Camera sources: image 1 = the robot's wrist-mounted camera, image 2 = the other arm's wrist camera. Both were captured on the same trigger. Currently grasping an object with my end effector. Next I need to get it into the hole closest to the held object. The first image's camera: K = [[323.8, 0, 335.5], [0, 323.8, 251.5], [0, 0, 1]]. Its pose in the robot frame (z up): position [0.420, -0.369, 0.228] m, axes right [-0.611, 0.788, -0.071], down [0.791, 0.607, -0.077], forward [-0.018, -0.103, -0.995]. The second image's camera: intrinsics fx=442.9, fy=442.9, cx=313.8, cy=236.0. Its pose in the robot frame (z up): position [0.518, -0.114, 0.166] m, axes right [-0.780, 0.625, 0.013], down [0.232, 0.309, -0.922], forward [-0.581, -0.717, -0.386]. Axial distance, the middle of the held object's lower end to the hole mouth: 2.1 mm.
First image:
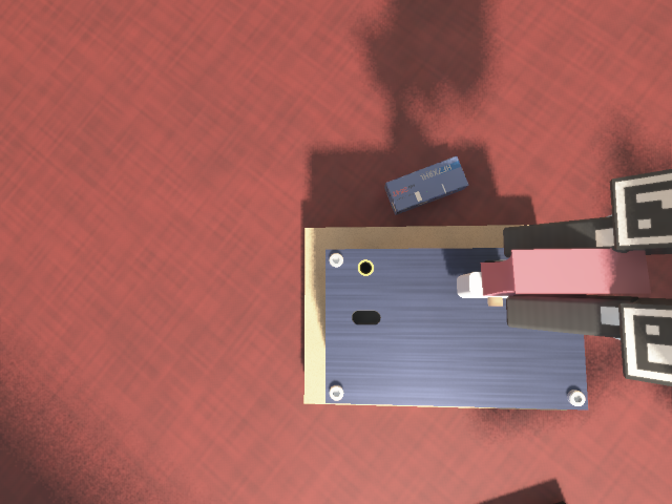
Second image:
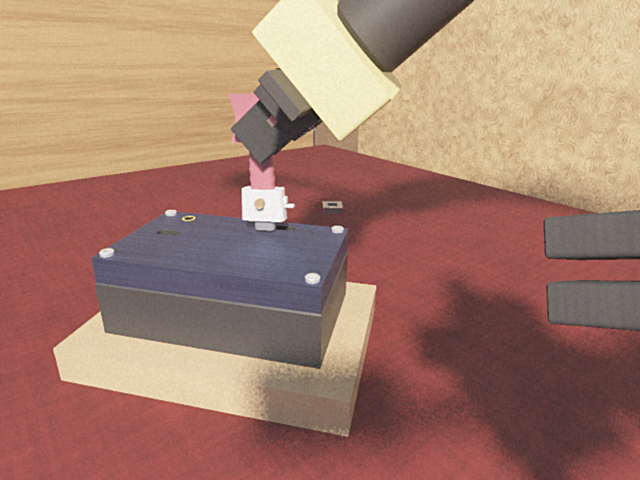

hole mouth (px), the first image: [497, 267]
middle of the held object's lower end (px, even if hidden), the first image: [481, 287]
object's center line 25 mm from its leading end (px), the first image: [501, 283]
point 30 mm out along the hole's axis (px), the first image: [529, 264]
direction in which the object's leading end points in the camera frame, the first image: [0.12, 0.16, 0.98]
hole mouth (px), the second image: [283, 228]
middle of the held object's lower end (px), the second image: [265, 228]
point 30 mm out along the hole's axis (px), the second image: [283, 179]
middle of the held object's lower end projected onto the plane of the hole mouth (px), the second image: [265, 232]
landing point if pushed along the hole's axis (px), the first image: [479, 286]

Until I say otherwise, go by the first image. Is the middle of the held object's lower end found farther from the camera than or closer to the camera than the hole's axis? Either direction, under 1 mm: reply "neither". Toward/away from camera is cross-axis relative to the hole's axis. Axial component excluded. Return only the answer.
closer

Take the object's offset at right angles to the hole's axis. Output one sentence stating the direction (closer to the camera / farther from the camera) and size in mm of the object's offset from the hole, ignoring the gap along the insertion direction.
The object is 8.5 mm closer to the camera.

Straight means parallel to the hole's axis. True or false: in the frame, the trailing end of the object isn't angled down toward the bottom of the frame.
True

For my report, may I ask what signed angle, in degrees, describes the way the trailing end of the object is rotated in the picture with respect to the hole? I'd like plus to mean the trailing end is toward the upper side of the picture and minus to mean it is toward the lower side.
+5°

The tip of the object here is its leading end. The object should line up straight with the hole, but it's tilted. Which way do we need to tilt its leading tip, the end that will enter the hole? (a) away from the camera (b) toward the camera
b

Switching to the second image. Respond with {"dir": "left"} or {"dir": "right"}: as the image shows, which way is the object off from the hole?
{"dir": "left"}

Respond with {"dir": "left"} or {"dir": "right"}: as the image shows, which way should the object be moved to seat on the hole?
{"dir": "right"}

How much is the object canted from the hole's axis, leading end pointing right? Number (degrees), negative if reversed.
1

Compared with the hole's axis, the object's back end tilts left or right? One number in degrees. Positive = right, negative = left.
-1
